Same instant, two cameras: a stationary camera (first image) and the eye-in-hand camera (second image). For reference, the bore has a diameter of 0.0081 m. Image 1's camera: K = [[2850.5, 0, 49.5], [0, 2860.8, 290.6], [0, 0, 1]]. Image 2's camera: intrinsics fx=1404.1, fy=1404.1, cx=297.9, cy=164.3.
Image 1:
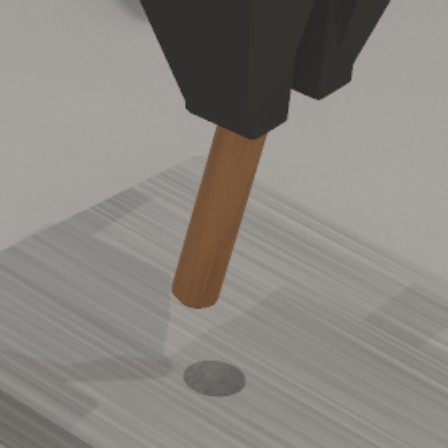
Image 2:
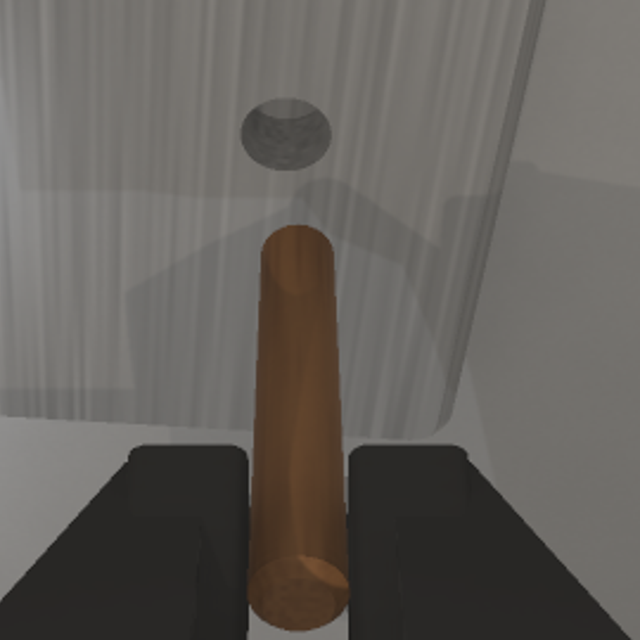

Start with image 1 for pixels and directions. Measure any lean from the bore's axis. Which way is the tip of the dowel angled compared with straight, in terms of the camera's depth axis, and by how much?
Away from the camera, 5°
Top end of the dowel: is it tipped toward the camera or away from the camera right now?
toward
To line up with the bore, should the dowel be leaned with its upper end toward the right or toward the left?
Its upper end should be leaned toward the left.
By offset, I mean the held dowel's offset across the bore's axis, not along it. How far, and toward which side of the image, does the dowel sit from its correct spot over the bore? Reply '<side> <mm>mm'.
left 4mm
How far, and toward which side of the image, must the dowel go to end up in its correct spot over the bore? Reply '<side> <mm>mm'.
right 4mm
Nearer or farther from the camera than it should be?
farther
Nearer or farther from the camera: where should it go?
nearer
